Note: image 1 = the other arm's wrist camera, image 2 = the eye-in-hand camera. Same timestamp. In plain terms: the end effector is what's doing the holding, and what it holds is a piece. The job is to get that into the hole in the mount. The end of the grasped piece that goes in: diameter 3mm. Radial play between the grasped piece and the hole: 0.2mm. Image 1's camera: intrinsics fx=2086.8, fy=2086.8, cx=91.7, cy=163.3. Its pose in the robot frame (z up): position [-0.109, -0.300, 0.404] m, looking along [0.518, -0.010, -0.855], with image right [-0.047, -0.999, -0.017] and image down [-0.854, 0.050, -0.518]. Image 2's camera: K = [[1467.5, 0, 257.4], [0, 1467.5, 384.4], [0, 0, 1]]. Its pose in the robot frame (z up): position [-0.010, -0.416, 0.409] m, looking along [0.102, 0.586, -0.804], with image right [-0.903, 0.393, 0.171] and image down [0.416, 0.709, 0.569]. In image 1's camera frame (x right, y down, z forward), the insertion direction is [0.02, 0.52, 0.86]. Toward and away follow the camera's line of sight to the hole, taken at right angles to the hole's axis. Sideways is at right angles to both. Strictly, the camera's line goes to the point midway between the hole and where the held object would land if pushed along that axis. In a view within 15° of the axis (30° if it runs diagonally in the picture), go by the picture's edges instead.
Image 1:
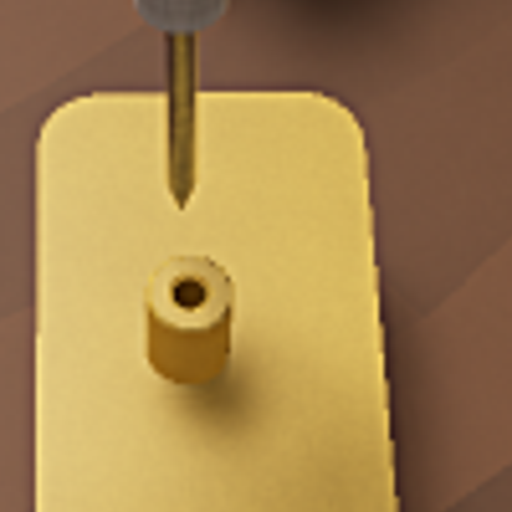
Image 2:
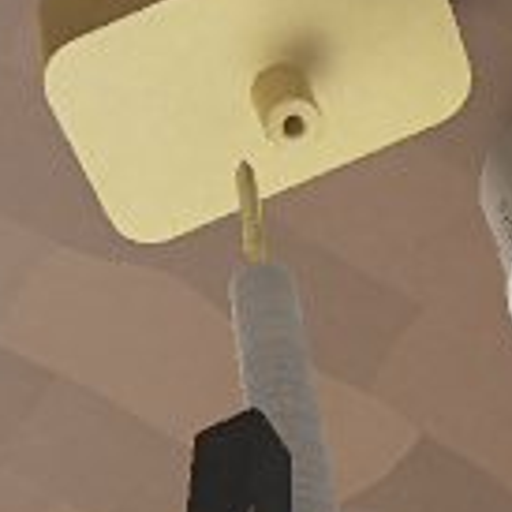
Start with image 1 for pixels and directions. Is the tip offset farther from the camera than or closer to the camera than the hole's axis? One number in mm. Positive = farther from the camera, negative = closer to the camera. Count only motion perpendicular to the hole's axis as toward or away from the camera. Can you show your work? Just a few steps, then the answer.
Image 1: tip at [181, 208], hole at [190, 291]
Image 2: tip at [242, 159], hole at [294, 126]
Let g be the gap along the axis, d the offset away from image 1's camera, and s the offset to the right in image 1
s ≈ -1.3 mm
In image 1 it looks 8.7 mm out along the axis: 0.47 g + 0.89 d + 0.01 s = 8.7
In image 2 it looks -9.1 mm across the axis (right is positive): -1.0 d + 0.1 s = -9.1
Solving: g = 1.6 mm, d = 9.0 mm
=> 9.0
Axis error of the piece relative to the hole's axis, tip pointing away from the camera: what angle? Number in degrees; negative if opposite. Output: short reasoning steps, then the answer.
If it were straight, the piece would be seen about 30° from end-on
It's seen about 36° from end-on
Its rear end leans 36 - 30 = 6° farther from the camera, so its tip points closer to the camera
=> -6
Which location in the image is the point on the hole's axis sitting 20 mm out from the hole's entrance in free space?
[195, 194]
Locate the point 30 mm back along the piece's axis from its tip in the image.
[181, 22]
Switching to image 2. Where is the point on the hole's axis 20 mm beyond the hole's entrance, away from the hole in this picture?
[322, 188]
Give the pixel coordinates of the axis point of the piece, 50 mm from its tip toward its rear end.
[274, 362]
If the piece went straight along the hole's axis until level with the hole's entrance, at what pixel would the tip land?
[241, 154]
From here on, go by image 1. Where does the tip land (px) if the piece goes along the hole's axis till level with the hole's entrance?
[181, 216]
